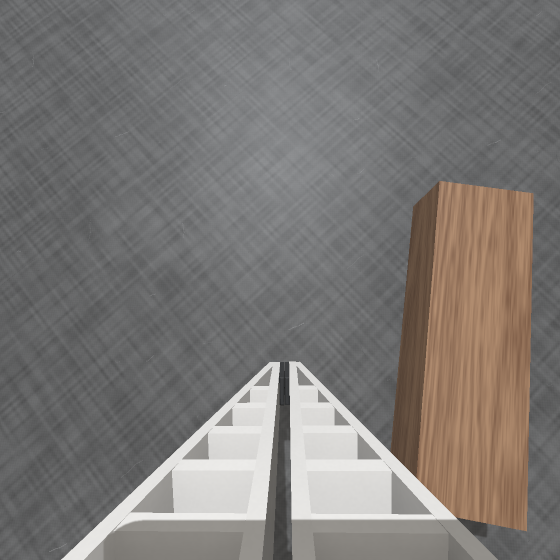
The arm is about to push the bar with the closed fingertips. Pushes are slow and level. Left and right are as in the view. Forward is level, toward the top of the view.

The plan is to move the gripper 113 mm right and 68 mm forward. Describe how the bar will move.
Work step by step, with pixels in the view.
The push goes from (284, 374) to (529, 221).
In the view, it goes mostly right.
The center of mass is at (458, 337). Projected to the push's height, it's at (470, 337).
The push's line passes above the center of mass.
Pushing right, above the center of mass, turns it clockwise.
Answer: It slides, and turns clockwise by about 30° (seen from above).

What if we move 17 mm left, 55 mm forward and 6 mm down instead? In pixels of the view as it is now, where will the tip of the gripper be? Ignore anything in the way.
(249, 254)

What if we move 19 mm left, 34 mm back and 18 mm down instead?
(245, 442)

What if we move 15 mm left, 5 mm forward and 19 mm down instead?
(255, 358)

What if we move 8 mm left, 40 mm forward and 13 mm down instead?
(269, 287)
